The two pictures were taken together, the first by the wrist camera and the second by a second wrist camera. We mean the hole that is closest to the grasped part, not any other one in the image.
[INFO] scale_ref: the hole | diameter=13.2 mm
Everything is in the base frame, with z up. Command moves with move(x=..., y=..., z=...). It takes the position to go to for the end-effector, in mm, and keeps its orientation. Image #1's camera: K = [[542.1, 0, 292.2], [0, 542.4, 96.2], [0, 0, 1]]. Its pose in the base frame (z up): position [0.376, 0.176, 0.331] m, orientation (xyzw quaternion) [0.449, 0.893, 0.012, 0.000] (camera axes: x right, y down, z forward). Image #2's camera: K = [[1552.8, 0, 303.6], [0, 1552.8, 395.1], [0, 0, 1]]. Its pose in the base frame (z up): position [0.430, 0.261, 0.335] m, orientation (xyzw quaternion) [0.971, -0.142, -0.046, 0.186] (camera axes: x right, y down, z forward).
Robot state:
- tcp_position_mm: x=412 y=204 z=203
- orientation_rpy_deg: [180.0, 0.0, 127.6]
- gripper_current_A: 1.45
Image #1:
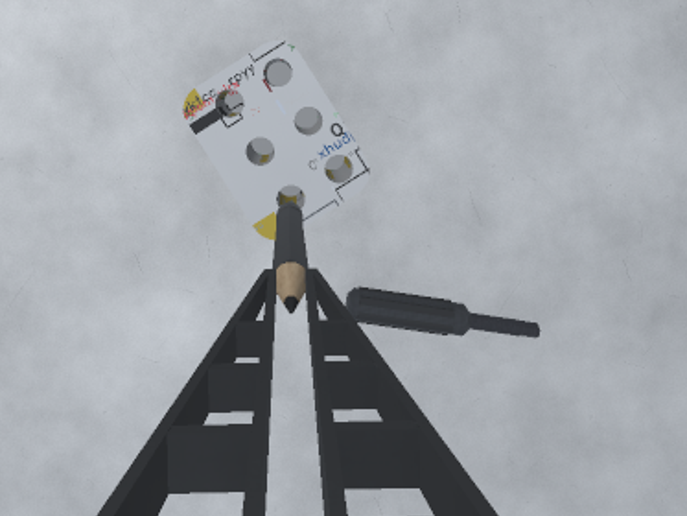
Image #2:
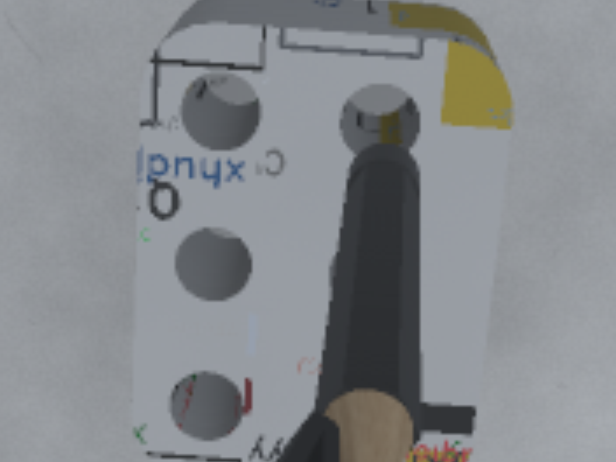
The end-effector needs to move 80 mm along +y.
move(x=412, y=284, z=203)
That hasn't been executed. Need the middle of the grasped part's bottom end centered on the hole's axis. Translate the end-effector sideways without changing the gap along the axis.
move(x=412, y=205, z=203)
